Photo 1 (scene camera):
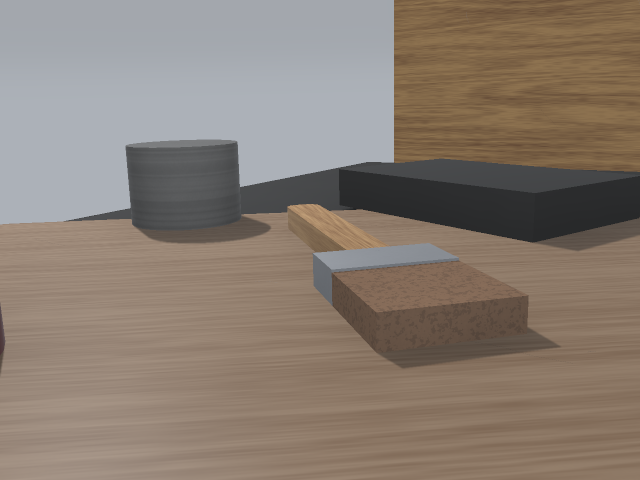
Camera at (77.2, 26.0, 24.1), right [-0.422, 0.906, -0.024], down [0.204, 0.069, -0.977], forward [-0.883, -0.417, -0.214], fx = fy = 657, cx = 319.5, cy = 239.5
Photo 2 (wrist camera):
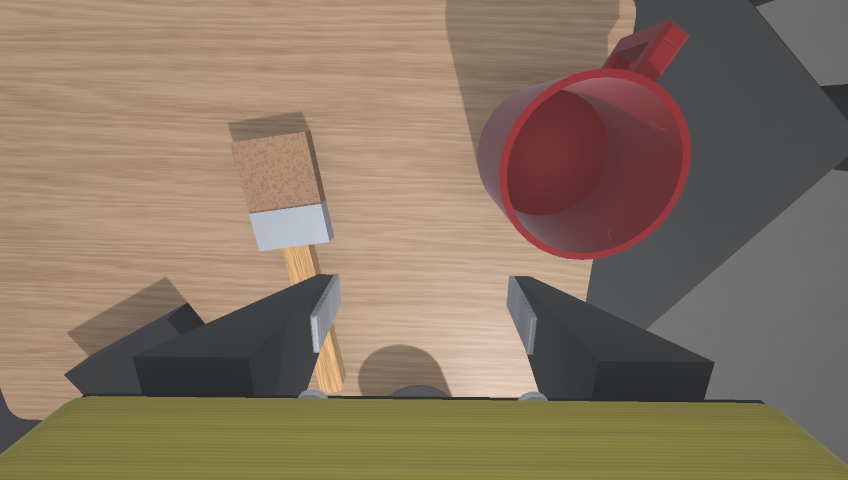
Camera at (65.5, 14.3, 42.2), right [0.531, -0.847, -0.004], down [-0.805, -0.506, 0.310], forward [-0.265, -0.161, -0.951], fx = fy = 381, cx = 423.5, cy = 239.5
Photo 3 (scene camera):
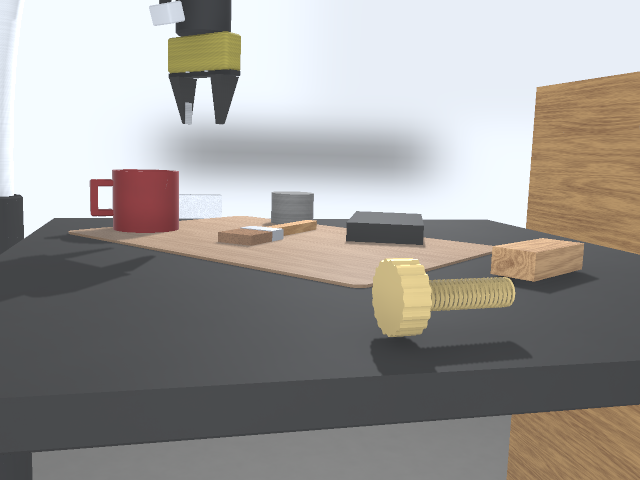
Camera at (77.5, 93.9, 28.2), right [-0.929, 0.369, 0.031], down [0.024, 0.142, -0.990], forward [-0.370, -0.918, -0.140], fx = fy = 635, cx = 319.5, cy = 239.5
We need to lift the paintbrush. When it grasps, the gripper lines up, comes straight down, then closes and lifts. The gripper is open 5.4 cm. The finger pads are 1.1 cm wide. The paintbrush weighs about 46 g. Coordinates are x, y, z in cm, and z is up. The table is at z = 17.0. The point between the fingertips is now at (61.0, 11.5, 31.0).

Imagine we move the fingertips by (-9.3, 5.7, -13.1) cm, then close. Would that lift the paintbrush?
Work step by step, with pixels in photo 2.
Open fingertips: (244, 270) and (322, 270)
Their height above the table: 0.9 cm
Way in: clear.
The fingers overlap it by 0.3 cm from their tips.
Width at the pads: 1.7 cm
Once gripped, the pads press on it head-on.
Weight: about 46 g
Center of mass: (298, 248), 1.6 cm horizontally from the middle of where it's gripped
The pads can hold that.
Answer: Yes

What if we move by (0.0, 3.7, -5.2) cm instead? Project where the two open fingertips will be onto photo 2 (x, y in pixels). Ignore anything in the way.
(291, 197) and (415, 198)

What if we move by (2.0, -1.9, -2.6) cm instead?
(423, 242) and (564, 243)

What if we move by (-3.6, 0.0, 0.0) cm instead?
(290, 369) and (445, 371)

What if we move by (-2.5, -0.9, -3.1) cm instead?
(346, 313) and (474, 314)
